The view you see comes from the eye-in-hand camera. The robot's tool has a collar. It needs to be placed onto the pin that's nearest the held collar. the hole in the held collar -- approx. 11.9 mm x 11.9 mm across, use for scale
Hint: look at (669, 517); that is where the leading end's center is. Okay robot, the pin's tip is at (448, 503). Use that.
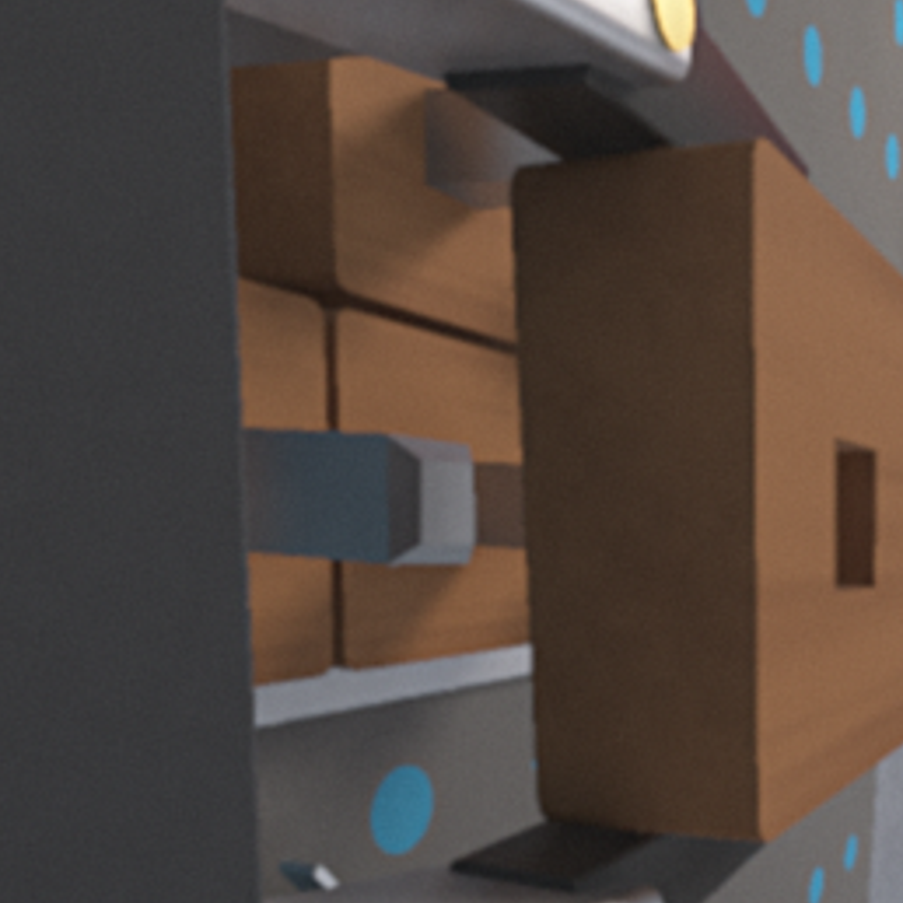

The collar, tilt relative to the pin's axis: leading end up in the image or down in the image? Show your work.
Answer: Leading end at (669, 517)
10 mm back along its center line: (776, 517)
If it were straight, that would be at (776, 524)
The difference has a component of 7.0 px up in the image
At about 11.97 px/mm, that's 7.0 / 11.97 = 0.6 mm
Its back end leans asin(0.6 / 10) = 3° that way, so its leading end points down in the image
Final answer: Down
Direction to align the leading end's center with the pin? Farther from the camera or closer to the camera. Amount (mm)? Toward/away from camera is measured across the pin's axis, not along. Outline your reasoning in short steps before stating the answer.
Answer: Leading end at (669, 517), pin at (448, 503)
Gap along the axis ≈ 22.8 mm
Pushed straight on, it lands at (448, 503)
Its miss has a component of 0.5 px farther from the camera
Scale that way ≈ 6.96 px/mm
Offset = 0.5 / 6.96 = 0.1 mm
Final answer: 0.1 mm closer
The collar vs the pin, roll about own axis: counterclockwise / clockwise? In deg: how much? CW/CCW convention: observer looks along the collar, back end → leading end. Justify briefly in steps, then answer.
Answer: Across its leading end, its midline runs from (663, 247) to (675, 767)
Matched to the pin, that would run from (663, 247) to (675, 767)
So it's rolled about 0°
Final answer: 0°
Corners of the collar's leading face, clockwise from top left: (504, 154), (761, 304), (764, 727), (535, 828)
